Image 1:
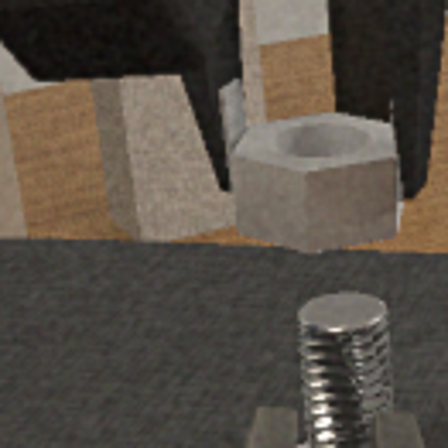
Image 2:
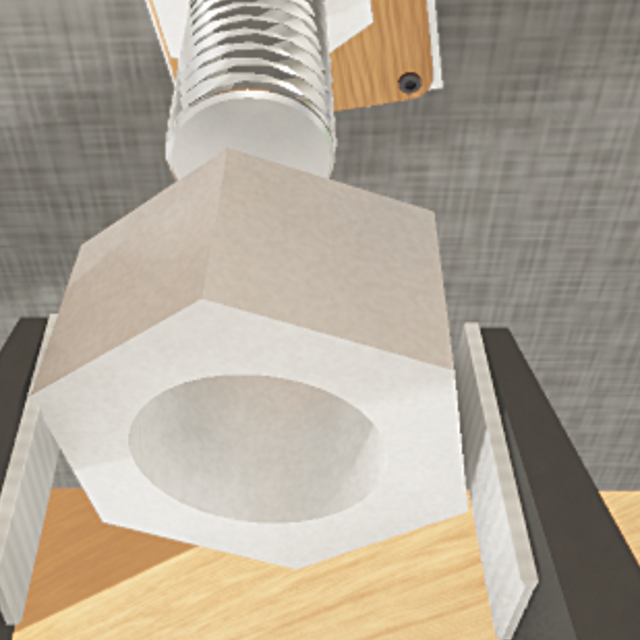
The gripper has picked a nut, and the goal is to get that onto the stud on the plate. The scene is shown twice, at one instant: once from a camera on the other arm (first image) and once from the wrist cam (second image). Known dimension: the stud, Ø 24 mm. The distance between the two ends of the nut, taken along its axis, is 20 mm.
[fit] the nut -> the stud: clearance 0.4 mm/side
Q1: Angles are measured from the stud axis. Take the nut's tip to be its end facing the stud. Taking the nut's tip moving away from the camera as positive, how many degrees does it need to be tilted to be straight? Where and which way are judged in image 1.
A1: -3°
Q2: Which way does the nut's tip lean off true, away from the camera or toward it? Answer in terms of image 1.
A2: Away
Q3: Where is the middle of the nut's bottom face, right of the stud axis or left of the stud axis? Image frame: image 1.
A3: left
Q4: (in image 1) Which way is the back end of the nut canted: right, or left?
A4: It's canted right.
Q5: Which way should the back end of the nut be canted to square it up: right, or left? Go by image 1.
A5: It should be canted left.
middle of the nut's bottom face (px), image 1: (322, 217)
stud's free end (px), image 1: (341, 309)
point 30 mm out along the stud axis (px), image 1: (333, 198)
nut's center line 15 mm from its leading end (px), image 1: (320, 160)
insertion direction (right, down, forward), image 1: [0.09, 0.89, 0.45]
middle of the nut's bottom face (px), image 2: (270, 297)
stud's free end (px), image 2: (250, 160)
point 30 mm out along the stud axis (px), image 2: (243, 337)
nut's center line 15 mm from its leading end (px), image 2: (260, 408)
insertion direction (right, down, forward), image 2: [0.03, -0.66, 0.75]
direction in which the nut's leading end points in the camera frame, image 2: [0.09, -0.62, 0.78]
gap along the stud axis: 25 mm
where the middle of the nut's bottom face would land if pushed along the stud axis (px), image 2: (271, 156)
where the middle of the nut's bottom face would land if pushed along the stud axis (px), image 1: (330, 310)
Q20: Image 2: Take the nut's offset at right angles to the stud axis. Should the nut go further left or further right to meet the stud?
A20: left
